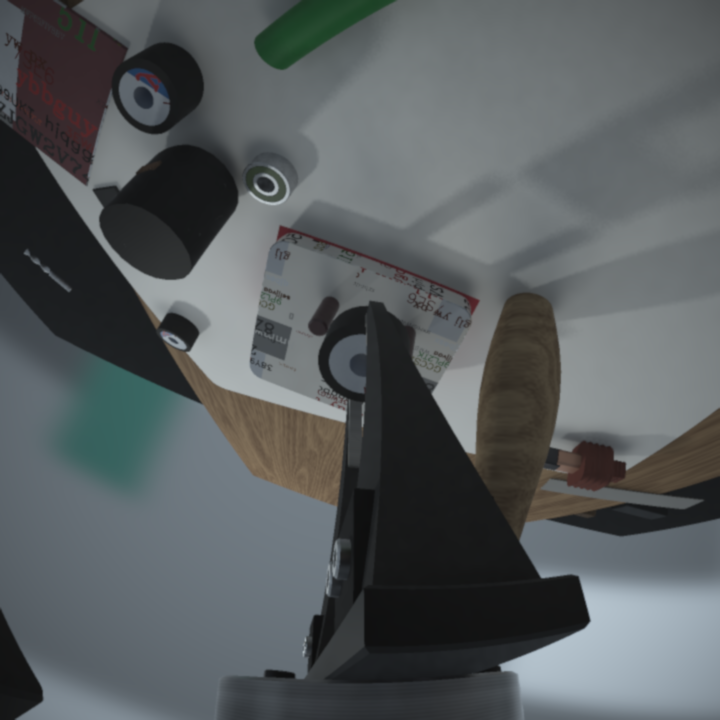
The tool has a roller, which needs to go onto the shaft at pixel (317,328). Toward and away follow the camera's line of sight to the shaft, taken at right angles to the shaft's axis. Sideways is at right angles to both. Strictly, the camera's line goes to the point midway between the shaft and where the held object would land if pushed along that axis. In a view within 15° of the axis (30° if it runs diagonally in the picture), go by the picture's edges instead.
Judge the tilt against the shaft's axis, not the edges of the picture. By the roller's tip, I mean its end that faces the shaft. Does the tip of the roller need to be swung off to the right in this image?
Yes.
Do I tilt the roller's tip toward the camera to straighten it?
Yes.
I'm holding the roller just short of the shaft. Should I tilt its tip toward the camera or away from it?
Toward the camera.
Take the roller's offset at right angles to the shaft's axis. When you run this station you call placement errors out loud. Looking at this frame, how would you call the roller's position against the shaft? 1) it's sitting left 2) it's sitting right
2
